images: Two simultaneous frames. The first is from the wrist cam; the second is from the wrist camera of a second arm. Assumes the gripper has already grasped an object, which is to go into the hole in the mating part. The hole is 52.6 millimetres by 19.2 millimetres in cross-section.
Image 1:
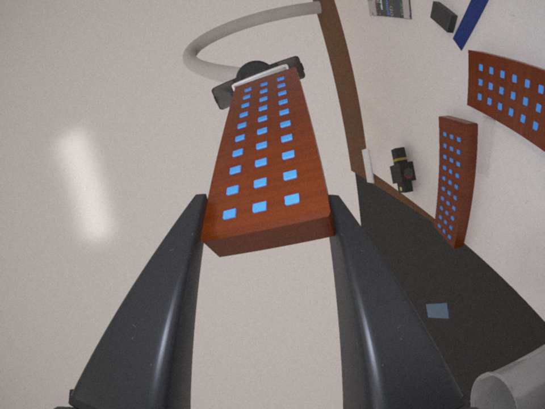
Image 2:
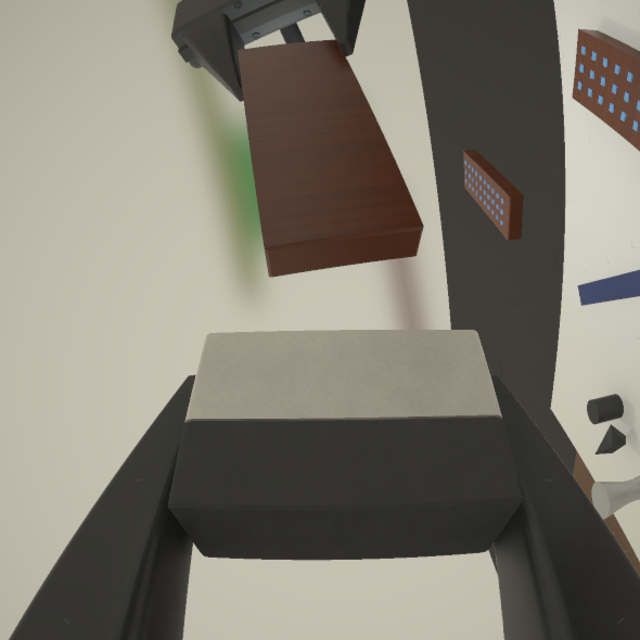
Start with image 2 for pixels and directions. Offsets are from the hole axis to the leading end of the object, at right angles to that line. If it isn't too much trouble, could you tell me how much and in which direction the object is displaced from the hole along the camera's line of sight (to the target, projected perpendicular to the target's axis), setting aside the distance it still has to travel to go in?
3.1 mm away from the camera

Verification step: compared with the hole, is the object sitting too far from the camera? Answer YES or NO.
YES

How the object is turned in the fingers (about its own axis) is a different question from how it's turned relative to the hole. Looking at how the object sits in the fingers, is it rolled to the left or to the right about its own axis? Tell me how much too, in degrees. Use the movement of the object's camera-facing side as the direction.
right, 21°

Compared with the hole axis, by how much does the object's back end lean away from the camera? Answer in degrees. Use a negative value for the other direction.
-17

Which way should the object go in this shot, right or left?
It should go left.

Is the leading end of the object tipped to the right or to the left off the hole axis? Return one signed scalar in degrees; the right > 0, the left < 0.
+11
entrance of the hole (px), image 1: (263, 85)
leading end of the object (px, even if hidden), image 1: (268, 84)
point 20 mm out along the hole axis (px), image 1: (264, 86)
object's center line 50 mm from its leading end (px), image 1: (267, 116)
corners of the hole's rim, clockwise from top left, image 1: (234, 86), (285, 66), (292, 84), (241, 104)
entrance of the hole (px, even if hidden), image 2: (342, 368)
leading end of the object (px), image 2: (345, 253)
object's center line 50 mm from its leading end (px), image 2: (317, 152)
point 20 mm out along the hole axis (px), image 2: (341, 309)
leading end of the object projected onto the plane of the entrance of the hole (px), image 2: (350, 377)
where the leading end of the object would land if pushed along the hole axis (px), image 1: (264, 81)

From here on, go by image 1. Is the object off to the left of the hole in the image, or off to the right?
It's off to the right.
